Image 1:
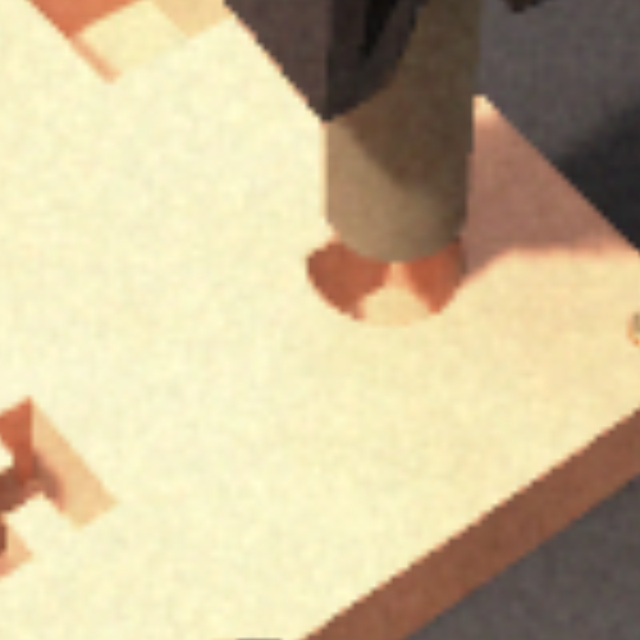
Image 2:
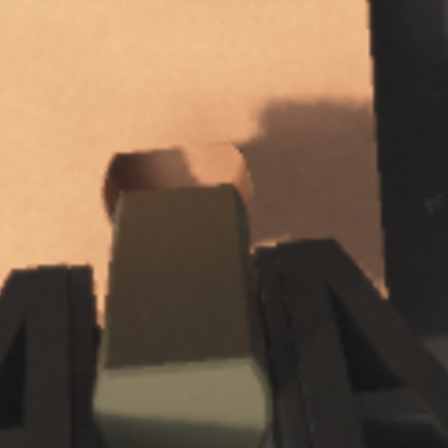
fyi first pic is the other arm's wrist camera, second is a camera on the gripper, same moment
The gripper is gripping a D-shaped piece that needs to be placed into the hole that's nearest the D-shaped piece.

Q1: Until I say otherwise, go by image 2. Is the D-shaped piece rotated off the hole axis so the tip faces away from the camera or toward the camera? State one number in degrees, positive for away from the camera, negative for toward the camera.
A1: 5

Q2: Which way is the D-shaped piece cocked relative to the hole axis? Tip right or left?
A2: right
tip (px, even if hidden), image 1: (395, 209)
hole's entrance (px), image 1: (385, 258)
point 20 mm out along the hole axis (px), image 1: (407, 124)
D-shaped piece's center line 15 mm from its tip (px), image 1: (399, 97)
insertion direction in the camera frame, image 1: [-0.05, 0.51, 0.86]
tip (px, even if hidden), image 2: (181, 223)
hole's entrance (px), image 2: (178, 192)
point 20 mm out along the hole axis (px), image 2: (186, 264)
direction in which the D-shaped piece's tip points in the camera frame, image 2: [-0.04, -0.20, 0.98]
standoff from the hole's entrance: 8.1 mm
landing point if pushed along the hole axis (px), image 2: (177, 195)
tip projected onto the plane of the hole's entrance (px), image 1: (386, 260)

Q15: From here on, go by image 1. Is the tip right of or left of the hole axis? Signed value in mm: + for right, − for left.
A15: 0.2
